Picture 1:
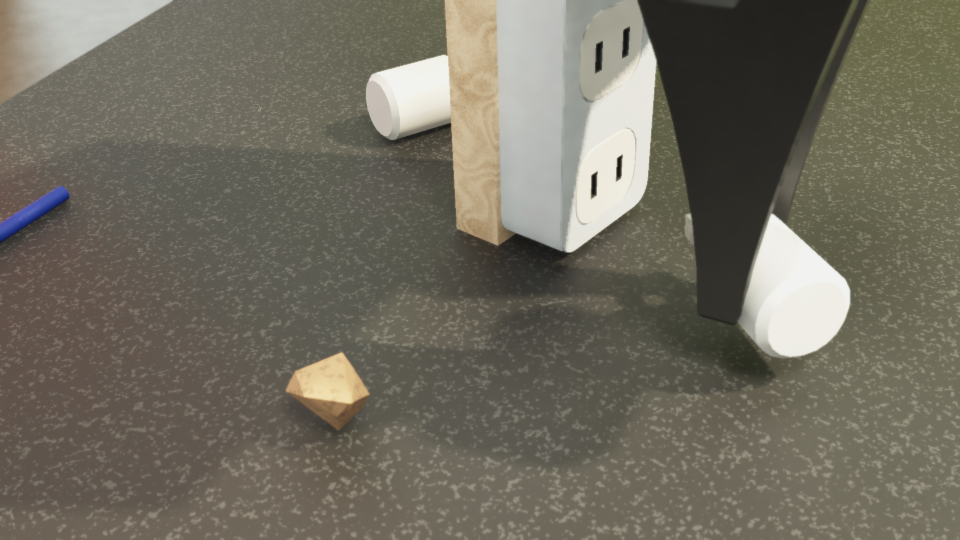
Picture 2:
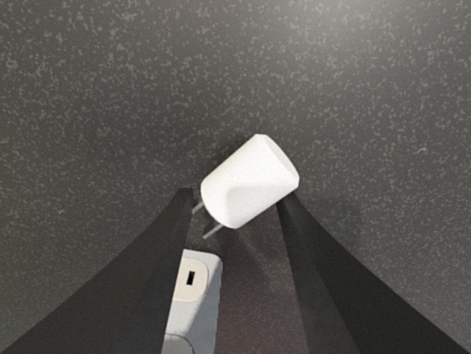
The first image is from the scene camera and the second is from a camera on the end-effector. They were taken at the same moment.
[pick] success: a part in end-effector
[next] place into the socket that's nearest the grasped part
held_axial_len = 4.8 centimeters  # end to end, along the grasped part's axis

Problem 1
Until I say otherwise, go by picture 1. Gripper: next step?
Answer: Tilt the part's rear end 16.9° up in the image and 31.0° away from the camera, pivoting on its tip. Shift the part 1.9 mm up in the image and 3.2 mm away from the camera. Then push it straight in.
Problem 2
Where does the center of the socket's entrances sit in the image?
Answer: (606, 176)
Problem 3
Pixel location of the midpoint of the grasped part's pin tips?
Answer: (709, 219)
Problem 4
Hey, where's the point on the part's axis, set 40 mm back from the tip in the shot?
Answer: (789, 301)
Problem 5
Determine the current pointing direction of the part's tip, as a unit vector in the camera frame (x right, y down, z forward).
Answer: [-0.26, -0.51, 0.82]
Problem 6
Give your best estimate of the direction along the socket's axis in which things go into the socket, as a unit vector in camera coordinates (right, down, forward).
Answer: [-0.77, -0.34, 0.55]
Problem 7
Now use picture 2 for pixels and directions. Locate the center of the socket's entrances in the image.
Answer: (178, 275)
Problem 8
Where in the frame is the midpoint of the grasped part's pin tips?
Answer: (193, 224)
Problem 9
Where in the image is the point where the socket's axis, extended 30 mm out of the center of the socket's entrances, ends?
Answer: (183, 231)
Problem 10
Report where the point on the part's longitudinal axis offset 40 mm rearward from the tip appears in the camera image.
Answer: (265, 169)
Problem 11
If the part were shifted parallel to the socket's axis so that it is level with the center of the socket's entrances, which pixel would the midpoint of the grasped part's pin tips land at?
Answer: (185, 277)
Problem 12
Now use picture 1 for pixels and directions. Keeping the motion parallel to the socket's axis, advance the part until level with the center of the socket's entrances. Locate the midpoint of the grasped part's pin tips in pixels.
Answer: (599, 181)
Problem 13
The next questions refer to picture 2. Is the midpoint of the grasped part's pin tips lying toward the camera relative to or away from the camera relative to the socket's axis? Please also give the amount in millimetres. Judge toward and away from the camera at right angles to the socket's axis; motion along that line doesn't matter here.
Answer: Toward, 0.6 mm
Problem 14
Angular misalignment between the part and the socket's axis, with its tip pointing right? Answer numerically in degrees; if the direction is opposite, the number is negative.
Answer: -34.4
